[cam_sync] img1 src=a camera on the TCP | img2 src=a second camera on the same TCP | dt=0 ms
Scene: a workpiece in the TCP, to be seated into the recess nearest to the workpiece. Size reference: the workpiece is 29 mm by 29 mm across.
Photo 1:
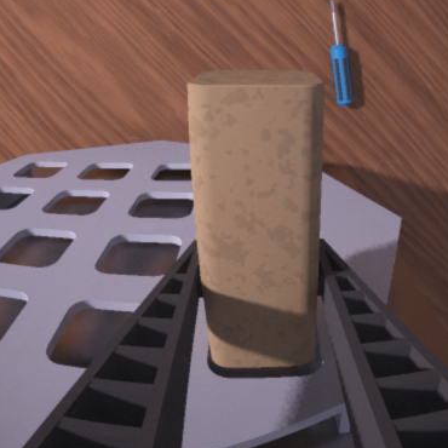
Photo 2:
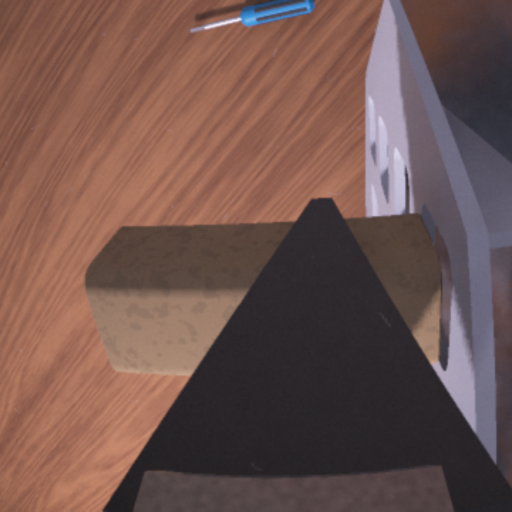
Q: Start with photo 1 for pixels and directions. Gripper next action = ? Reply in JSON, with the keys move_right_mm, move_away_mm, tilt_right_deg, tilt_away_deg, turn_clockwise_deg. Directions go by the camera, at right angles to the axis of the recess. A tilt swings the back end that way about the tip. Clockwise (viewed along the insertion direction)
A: {"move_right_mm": 0.6, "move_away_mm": -0.9, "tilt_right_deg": 0, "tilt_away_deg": 0, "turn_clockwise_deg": 0}
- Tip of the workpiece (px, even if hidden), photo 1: (262, 333)
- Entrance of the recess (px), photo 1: (264, 338)
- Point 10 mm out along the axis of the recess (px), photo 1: (263, 313)
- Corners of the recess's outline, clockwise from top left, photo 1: (213, 306), (312, 304), (327, 374), (205, 378)
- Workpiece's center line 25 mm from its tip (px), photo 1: (259, 265)
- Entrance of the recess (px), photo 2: (433, 285)
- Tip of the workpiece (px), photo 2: (428, 286)
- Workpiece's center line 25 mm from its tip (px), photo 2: (320, 295)
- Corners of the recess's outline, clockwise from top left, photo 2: (420, 195), (453, 258), (446, 384), (420, 304)
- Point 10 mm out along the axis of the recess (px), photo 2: (390, 290)
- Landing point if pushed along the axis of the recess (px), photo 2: (432, 285)
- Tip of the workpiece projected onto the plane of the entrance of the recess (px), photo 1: (262, 336)
